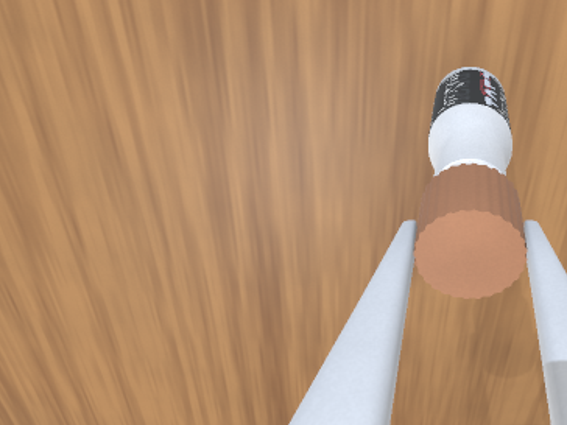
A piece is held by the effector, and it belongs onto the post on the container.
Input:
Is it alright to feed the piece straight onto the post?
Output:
Yes. It's lined up and straight, so push it straight on.
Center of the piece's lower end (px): [470, 206]
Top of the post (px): [470, 192]
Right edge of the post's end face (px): [506, 192]
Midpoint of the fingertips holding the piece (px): [470, 230]
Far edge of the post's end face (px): [470, 222]
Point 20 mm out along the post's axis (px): [470, 230]
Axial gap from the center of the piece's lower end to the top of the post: 7.9 mm
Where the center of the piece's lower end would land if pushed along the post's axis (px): [470, 192]
